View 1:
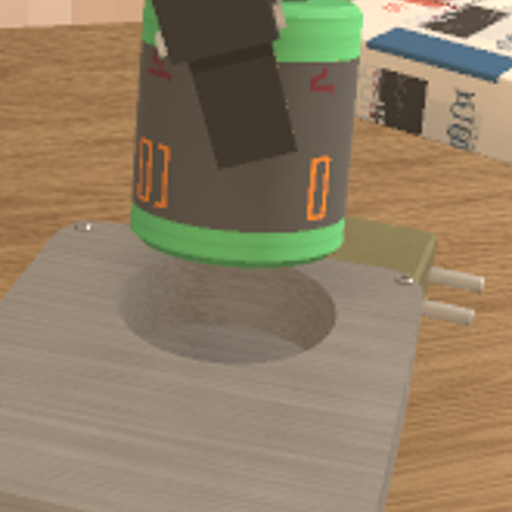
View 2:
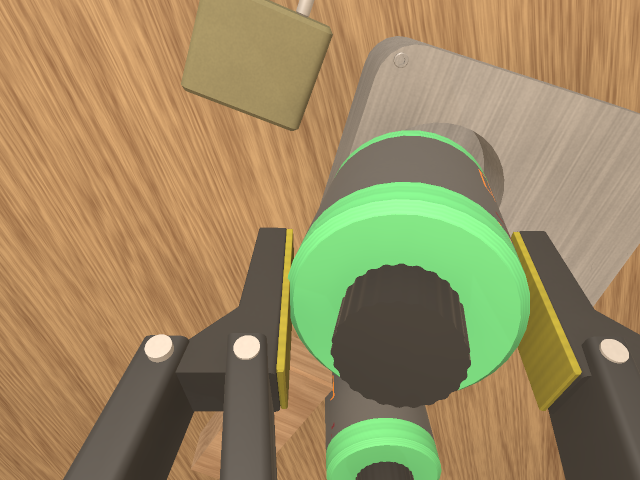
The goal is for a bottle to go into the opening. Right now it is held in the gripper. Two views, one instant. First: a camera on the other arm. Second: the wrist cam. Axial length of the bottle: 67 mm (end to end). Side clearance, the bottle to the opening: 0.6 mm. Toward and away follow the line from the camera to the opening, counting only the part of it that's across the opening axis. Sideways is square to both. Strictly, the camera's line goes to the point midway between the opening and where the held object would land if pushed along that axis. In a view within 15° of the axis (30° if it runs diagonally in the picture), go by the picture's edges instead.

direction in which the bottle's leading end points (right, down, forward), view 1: [-0.07, 0.97, 0.21]
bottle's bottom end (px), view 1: [235, 239]
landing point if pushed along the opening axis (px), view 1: [232, 284]
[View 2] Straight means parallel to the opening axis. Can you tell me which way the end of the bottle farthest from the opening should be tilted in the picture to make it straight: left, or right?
Right
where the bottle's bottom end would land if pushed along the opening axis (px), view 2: [400, 192]
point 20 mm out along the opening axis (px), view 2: [444, 224]
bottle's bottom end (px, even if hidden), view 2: [407, 206]
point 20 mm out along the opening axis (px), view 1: [233, 224]
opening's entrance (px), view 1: [227, 305]
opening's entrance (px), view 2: [429, 196]
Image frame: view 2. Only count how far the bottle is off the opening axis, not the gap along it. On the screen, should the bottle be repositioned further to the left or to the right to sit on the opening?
It should be repositioned further to the right.
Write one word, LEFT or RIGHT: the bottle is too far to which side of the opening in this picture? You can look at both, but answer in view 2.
LEFT
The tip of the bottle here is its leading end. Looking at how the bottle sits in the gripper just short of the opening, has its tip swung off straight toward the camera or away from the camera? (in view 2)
Its tip has swung 6.8° away from the camera.
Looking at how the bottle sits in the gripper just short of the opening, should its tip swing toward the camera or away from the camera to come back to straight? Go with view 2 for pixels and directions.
Its tip should swing 6.8° toward the camera.
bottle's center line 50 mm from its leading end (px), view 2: [401, 301]
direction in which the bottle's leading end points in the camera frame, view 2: [0.20, -0.46, 0.87]
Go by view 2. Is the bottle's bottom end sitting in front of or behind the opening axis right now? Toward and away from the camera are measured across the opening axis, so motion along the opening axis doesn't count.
in front
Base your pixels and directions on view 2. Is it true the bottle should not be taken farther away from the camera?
No
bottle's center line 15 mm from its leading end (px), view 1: [240, 174]
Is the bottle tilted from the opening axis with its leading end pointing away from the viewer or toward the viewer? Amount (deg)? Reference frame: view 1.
toward, 11.7°
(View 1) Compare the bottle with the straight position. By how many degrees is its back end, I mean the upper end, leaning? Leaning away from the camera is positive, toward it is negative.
+11.7°
